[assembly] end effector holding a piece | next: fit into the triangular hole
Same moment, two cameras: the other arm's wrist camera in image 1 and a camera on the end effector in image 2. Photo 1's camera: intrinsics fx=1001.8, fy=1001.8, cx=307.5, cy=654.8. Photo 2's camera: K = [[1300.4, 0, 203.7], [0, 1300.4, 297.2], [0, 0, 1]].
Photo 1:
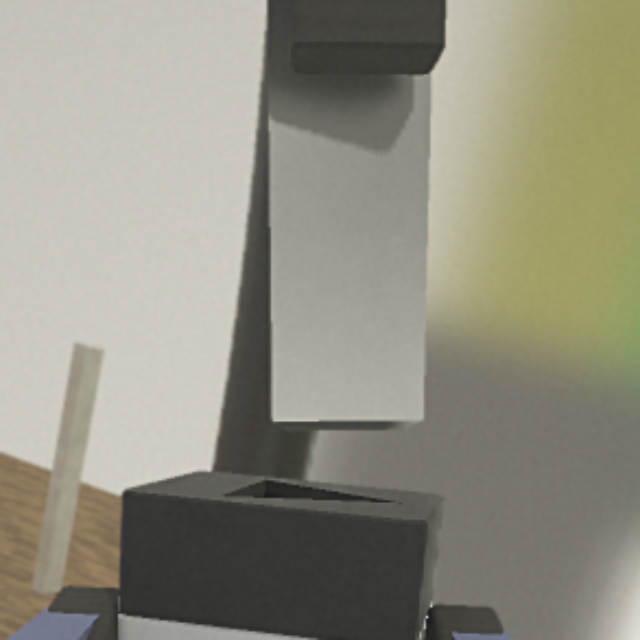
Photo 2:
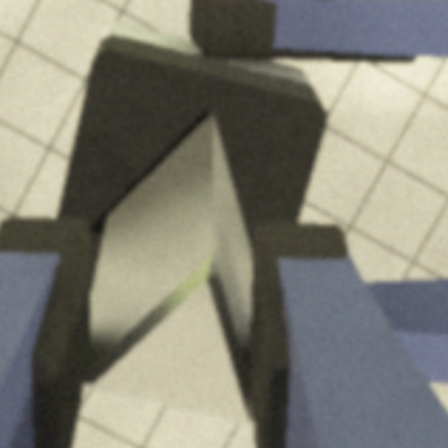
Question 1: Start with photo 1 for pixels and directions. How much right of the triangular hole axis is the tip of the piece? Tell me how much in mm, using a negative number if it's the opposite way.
4.0
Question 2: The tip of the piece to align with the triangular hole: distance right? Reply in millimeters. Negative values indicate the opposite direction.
-4.0
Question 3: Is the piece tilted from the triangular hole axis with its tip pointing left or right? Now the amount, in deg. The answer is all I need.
right, 5°
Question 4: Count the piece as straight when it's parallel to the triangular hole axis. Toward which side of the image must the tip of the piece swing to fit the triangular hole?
Left
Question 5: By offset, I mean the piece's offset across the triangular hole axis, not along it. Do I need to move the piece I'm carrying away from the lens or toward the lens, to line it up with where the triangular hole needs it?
I need to move it away from the lens.
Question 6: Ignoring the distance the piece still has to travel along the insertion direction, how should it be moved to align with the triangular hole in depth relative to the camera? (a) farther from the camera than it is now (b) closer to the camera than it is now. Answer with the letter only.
a
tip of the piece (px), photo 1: (333, 429)
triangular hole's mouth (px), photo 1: (296, 492)
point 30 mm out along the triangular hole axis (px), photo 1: (315, 239)
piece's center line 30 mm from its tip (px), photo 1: (334, 165)
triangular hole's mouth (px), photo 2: (181, 204)
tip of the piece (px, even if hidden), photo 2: (190, 191)
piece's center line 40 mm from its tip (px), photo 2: (184, 322)
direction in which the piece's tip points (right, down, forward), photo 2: [0.01, -0.40, 0.91]
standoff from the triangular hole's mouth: 8.2 mm
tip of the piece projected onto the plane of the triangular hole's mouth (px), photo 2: (190, 176)
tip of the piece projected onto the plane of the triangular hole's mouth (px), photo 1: (328, 495)
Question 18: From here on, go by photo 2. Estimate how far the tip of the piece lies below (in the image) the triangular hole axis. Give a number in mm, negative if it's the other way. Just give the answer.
-4.0
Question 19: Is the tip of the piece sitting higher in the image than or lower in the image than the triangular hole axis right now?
higher
